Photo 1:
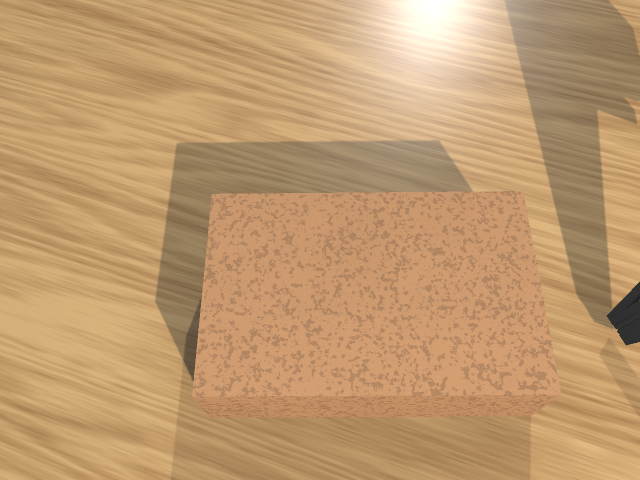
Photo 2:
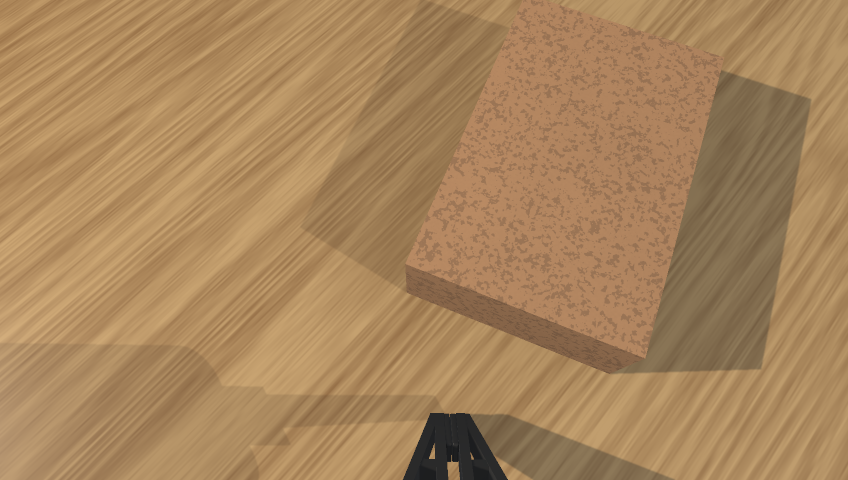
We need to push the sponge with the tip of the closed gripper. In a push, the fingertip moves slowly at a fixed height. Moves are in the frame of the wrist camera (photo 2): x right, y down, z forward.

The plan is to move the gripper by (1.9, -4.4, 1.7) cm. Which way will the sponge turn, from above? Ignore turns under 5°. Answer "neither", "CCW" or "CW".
neither
